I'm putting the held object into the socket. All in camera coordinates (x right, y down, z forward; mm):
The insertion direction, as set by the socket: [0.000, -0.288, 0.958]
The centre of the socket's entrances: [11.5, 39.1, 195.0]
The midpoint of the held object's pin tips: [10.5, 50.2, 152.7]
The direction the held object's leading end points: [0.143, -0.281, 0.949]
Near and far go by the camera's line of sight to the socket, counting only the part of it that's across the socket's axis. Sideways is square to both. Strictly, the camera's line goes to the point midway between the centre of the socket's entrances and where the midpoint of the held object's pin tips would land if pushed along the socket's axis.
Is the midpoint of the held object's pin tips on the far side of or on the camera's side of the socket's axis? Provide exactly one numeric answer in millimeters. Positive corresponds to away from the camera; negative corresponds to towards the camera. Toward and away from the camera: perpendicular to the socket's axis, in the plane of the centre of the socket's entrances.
-2

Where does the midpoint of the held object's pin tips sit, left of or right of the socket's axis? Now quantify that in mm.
1 mm left

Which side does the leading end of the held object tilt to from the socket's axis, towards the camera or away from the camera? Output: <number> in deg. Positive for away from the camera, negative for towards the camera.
1

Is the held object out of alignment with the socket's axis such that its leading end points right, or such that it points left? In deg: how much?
8° right
